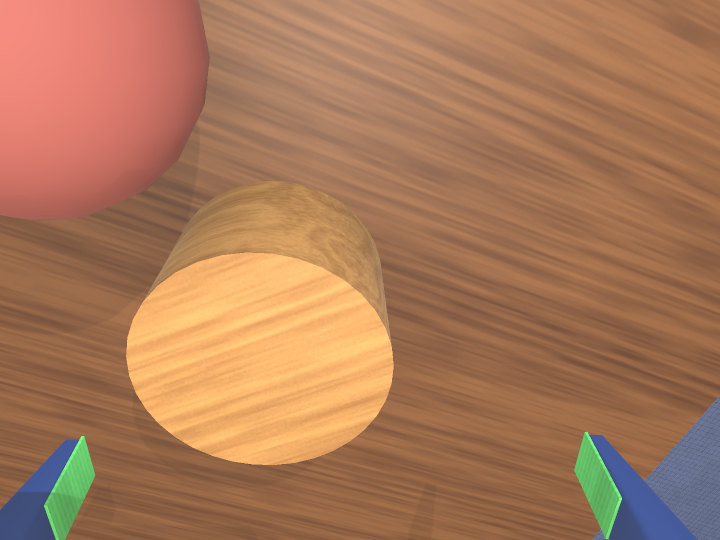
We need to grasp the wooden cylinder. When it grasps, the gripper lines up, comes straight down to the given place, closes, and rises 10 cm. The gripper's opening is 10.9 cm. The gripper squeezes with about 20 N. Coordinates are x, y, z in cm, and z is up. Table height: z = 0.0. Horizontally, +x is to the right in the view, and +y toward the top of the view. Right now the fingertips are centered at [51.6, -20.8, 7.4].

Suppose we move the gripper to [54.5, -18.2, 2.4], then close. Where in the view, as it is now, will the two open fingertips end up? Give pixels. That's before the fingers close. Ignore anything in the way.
[247, 245] and [634, 247]

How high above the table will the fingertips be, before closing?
2.4 cm

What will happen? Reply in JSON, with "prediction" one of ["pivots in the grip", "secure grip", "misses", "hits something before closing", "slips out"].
{"prediction": "hits something before closing"}
